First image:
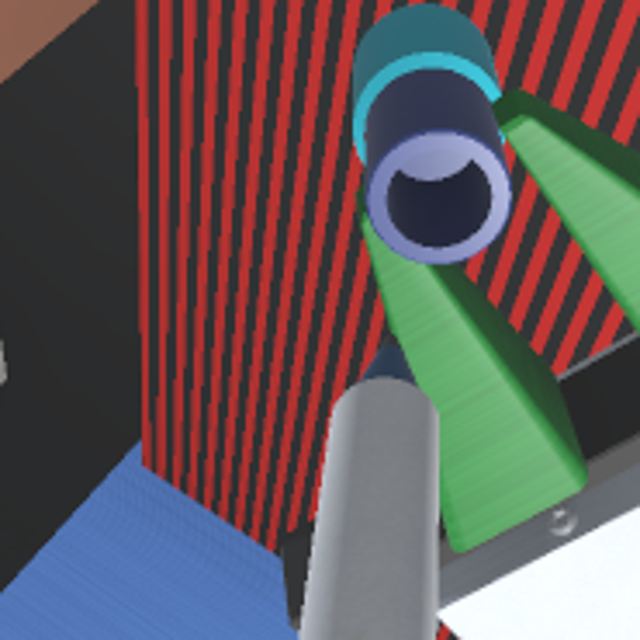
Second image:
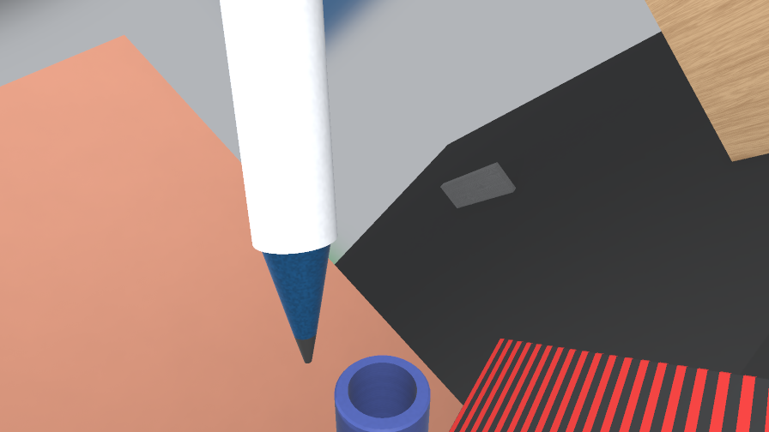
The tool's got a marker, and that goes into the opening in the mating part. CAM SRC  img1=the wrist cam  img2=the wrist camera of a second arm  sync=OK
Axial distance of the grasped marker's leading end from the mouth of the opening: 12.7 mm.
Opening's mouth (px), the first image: [439, 199]
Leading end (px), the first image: [392, 338]
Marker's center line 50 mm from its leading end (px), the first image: [371, 589]
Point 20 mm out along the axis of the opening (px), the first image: [448, 274]
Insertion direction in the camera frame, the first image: [0.00, -0.53, 0.84]
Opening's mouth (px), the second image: [382, 387]
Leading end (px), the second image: [308, 361]
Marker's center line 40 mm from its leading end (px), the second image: [282, 98]
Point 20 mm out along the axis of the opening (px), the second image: [382, 297]
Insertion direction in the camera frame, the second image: [0.00, 0.94, 0.35]
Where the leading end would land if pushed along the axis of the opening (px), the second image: [313, 419]
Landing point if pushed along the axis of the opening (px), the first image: [389, 288]
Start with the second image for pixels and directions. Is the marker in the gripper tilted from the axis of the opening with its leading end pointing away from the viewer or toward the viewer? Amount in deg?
Toward, 4.5 degrees
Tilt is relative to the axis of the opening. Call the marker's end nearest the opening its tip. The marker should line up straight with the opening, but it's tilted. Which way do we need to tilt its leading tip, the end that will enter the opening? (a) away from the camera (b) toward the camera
a
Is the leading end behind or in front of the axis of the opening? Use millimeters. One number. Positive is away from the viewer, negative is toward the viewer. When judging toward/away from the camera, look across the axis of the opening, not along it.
-5
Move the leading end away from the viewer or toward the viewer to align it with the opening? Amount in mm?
Away, 5 mm
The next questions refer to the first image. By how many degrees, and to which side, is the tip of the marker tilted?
3.4° to the right
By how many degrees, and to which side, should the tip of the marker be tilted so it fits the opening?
3.4° to the left
